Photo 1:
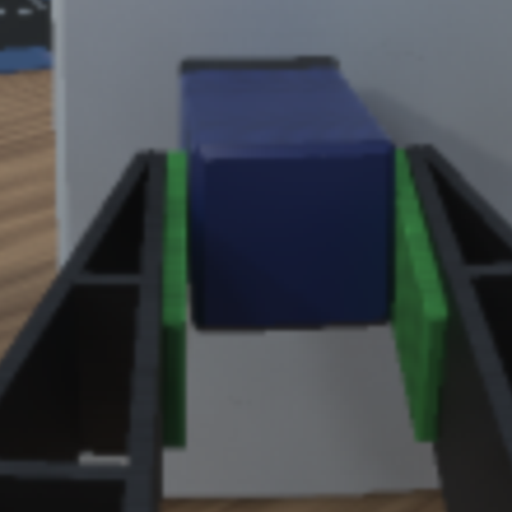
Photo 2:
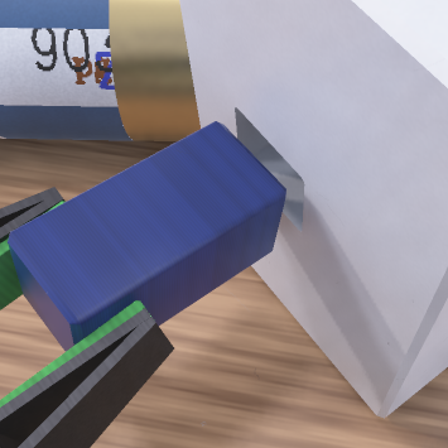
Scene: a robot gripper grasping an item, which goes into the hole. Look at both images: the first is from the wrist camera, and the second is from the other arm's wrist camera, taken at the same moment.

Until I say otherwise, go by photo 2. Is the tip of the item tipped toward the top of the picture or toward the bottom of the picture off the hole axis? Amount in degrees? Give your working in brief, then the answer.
Tip at [249, 185]
30 mm back along its center line: [116, 265]
If it were straight, that would be at [116, 274]
The difference has a component of 7.6 px toward the top of the picture
At about 5.66 px/mm, that's 7.6 / 5.66 = 1.3 mm
Its back end leans asin(1.3 / 30) = 2° that way, so its tip points toward the bottom of the picture
=> 2 deg down
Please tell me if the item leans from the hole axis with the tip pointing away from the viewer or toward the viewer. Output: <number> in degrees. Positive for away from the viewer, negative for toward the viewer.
10
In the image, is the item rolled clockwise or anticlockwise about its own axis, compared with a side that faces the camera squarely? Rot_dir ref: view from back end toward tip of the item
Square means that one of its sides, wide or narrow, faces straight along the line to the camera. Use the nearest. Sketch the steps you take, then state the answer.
Across its tip, its midline runs from [219, 154] to [279, 217]
Square to the camera, that would run from [224, 144] to [273, 226]
So it's rolled about 27° anticlockwise
=> anticlockwise
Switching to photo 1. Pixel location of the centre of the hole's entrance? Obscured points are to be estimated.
[259, 129]
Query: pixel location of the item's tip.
[260, 144]
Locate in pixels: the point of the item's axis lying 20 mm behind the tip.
[274, 183]
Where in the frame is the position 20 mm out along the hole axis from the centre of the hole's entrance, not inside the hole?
[265, 193]
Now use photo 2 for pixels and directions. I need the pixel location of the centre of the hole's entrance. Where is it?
[269, 171]
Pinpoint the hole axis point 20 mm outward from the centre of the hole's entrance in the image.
[183, 228]
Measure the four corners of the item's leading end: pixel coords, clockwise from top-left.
[223, 123], [286, 189], [273, 243], [216, 182]
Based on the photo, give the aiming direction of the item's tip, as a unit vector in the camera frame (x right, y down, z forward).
[0.76, -0.49, 0.43]
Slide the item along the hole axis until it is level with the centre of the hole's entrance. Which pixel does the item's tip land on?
[269, 171]
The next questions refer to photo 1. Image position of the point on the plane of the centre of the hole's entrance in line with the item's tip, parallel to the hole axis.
[258, 130]
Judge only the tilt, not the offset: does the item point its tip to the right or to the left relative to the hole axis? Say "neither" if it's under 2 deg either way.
left
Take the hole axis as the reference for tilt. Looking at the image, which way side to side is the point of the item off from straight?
Left
